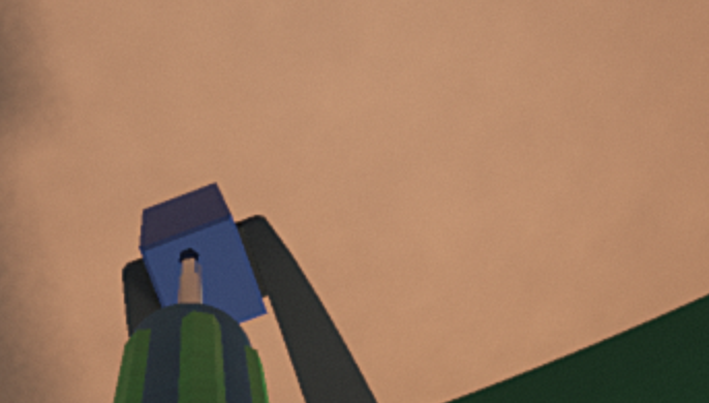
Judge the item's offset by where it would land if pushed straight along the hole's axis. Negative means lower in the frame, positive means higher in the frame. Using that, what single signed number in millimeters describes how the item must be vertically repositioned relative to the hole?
-1.5 mm
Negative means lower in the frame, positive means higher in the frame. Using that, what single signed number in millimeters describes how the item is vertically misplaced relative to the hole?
+1.5 mm
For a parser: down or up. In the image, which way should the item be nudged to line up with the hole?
down
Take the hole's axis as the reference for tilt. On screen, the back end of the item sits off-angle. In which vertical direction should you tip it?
Up
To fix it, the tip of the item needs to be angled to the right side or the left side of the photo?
It needs to be angled to the left side.
